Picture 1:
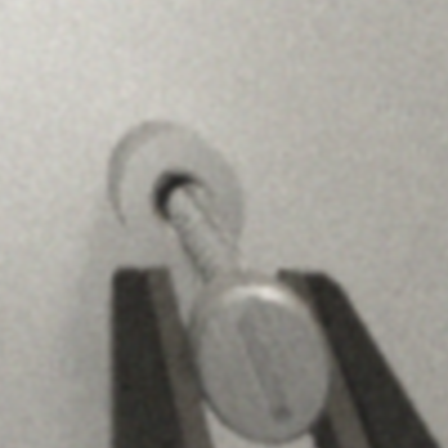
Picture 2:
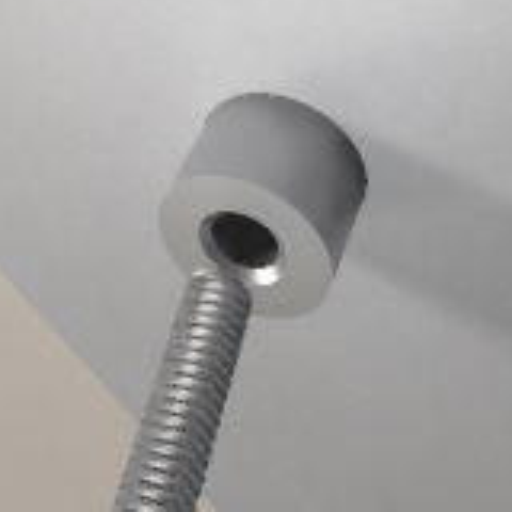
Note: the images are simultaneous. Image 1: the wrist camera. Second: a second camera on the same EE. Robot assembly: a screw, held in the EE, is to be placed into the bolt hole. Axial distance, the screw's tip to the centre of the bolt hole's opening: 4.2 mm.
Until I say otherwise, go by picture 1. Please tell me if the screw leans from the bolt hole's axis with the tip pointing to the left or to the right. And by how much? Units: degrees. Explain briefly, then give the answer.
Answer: Tip at (191, 211)
30 mm back along its center line: (260, 362)
If it were straight, that would be at (296, 321)
The difference has a component of 40.1 px to the left
At about 18.05 px/mm, that's 40.1 / 18.05 = 2.2 mm
Its back end leans asin(2.2 / 30) = 4° that way, so its tip points to the right
Answer: right, 4°
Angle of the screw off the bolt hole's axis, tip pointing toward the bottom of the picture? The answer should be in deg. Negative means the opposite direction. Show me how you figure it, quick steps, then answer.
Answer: Tip at (191, 211)
30 mm back along its center line: (260, 362)
If it were straight, that would be at (296, 321)
The difference has a component of 43.2 px toward the bottom of the picture
At about 21.36 px/mm, that's 43.2 / 21.36 = 2.0 mm
Its back end leans asin(2.0 / 30) = 4° that way, so its tip points toward the top of the picture
Answer: -4
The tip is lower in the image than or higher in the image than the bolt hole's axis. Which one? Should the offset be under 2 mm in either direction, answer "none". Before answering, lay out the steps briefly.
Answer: Tip at (191, 211), bolt hole at (182, 202)
Gap along the axis ≈ 4.2 mm
Pushed straight in, it lands at (182, 201)
Its miss has a component of 1.4 px toward the top of the picture
Scale that way ≈ 13.06 px/mm
Offset = 1.4 / 13.06 = 0.1 mm
Answer: none
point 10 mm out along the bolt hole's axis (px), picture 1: (206, 227)
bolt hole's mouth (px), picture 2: (242, 247)
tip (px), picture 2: (220, 290)
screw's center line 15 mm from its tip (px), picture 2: (157, 496)
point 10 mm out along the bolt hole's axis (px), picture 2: (192, 355)
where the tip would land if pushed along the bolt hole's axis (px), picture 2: (240, 247)
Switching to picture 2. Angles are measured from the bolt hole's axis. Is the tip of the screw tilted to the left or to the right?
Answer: The tip is tilted to the left.
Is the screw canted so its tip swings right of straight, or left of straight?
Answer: Left
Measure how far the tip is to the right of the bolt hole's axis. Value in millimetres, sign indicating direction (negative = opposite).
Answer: -0.1
